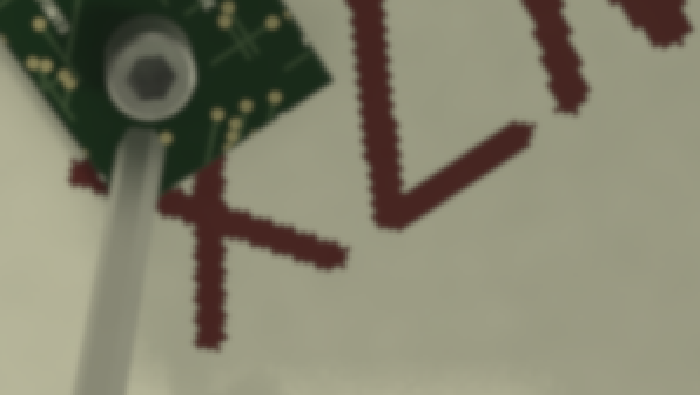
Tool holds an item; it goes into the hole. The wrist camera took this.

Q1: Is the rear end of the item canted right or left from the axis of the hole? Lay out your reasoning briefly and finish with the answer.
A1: Tip at (142, 144)
30 mm back along its center line: (104, 363)
If it were straight, that would be at (162, 290)
The difference has a component of 69.9 px left
At about 13.59 px/mm, that's 69.9 / 13.59 = 5.1 mm
Its rear end leans asin(5.1 / 30) = 10° that way, so its tip points right
So: Left

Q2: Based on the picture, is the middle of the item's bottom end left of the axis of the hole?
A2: Yes

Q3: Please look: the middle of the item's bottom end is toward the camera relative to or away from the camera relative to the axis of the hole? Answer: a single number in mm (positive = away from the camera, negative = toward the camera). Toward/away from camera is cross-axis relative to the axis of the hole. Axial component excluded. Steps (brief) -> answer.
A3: Tip at (142, 144), hole at (151, 78)
Gap along the axis ≈ 7.8 mm
Pushed straight in, it lands at (137, 113)
Its miss has a component of 32.5 px away from the camera
Scale that way ≈ 11.06 px/mm
Offset = 32.5 / 11.06 = 2.9 mm
So: 2.9

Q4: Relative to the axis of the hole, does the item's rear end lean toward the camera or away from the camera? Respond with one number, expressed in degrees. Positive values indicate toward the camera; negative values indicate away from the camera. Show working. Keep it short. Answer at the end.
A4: Tip at (142, 144)
30 mm back along its center line: (104, 363)
If it were straight, that would be at (162, 290)
The difference has a component of 68.2 px away from the camera
At about 12.39 px/mm, that's 68.2 / 12.39 = 5.5 mm
Its rear end leans asin(5.5 / 30) = 11° that way, so its tip points toward the camera
So: -11
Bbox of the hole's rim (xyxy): [126, 55, 175, 101]
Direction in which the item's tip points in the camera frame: [0.12, -0.70, 0.70]
